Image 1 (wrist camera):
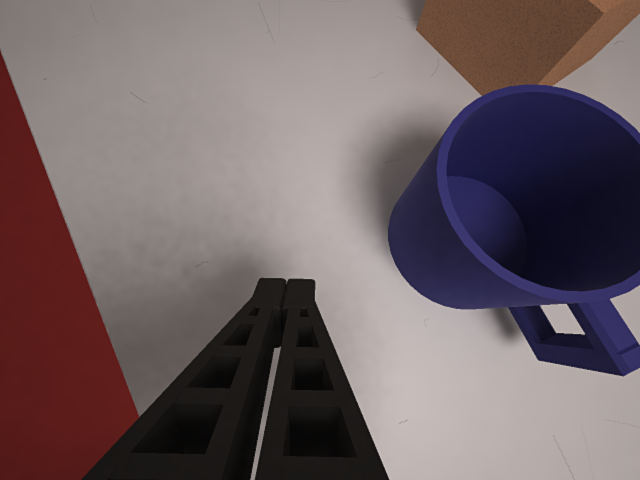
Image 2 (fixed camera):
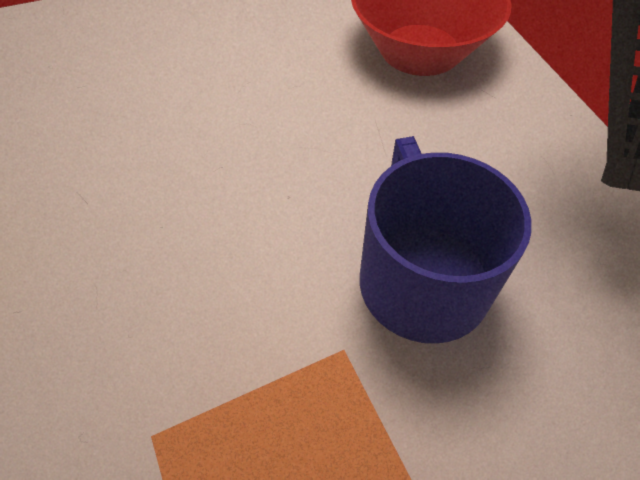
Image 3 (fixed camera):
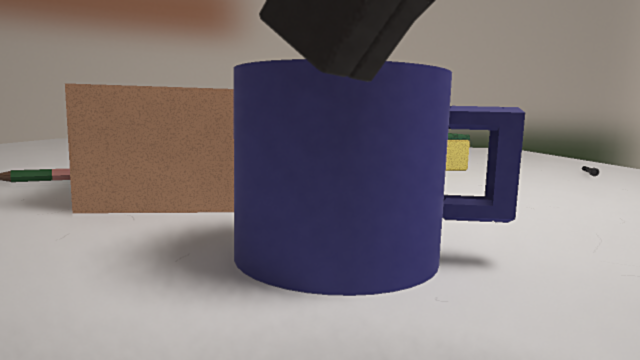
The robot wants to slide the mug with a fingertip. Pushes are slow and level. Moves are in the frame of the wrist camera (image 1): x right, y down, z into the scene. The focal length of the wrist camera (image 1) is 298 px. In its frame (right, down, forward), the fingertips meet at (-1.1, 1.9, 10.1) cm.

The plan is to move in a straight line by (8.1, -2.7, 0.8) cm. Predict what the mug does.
It slides along with almost no turn.

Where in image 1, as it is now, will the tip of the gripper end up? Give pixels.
(509, 218)
